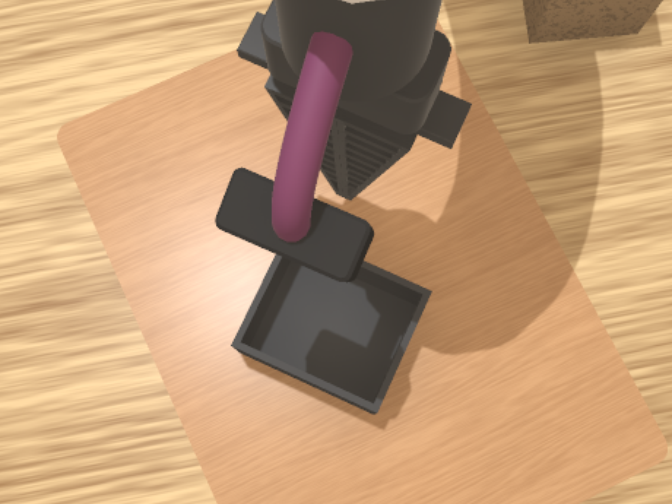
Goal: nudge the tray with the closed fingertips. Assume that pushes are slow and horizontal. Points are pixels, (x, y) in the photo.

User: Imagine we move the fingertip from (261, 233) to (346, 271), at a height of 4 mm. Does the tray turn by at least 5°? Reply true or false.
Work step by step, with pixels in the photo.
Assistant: In the photo, it goes mostly right.
The center of mass is at (332, 324).
The push's line passes above the center of mass.
Pushing right, above the center of mass, turns it clockwise.
Answer: true
